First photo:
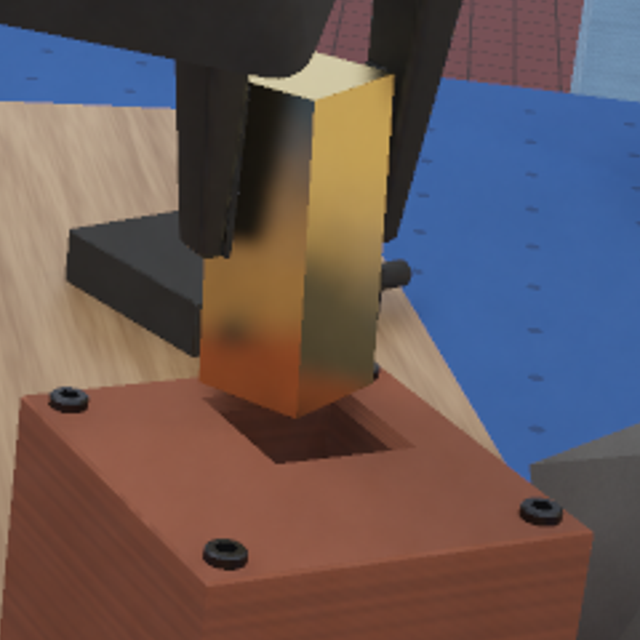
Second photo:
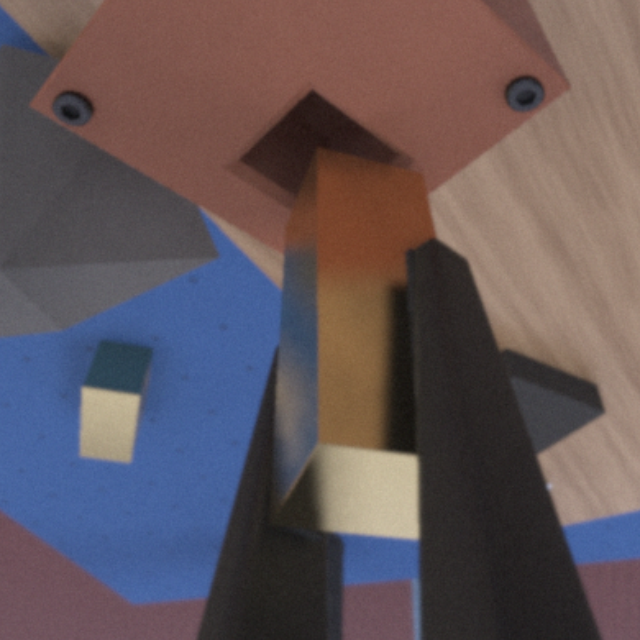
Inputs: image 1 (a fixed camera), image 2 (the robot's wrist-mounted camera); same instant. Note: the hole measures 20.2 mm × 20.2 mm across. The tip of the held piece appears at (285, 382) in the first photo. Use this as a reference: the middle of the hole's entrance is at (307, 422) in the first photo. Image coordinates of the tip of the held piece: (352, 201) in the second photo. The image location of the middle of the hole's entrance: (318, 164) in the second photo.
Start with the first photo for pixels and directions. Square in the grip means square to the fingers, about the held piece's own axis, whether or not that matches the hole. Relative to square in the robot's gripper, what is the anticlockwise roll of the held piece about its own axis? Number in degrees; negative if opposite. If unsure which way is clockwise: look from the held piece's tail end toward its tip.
23
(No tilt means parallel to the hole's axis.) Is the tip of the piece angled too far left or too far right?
Too far right
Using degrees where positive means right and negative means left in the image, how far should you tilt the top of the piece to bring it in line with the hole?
4°
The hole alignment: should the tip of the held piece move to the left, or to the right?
Right
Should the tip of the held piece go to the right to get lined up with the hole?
Yes
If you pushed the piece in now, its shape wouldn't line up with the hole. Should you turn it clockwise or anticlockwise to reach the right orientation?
Turn it clockwise.
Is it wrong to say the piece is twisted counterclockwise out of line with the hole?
No
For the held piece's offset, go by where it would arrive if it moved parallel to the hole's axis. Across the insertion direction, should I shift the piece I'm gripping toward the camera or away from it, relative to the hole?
I should shift it toward the camera.
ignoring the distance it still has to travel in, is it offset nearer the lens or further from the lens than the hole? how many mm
further from the lens, 7.6 mm
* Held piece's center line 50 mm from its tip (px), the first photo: (303, 73)
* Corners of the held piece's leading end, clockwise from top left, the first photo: (198, 382), (276, 348), (373, 383), (296, 419)
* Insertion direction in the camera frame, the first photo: [-0.08, 0.94, 0.34]
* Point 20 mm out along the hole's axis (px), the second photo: (311, 249)
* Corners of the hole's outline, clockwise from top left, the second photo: (236, 166), (311, 94), (400, 161), (324, 222)
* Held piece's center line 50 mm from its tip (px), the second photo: (373, 495)
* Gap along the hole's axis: 2.7 mm
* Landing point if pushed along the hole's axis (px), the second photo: (352, 190)
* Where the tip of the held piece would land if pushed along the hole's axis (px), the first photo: (283, 399)
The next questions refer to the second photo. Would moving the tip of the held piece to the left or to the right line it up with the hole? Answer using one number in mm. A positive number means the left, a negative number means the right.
6.2
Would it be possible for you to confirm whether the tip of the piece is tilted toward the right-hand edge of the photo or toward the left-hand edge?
It is tilted toward the left-hand edge.
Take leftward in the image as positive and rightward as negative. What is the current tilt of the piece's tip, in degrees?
3°
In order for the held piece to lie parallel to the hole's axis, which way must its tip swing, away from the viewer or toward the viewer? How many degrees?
Toward, 1 deg
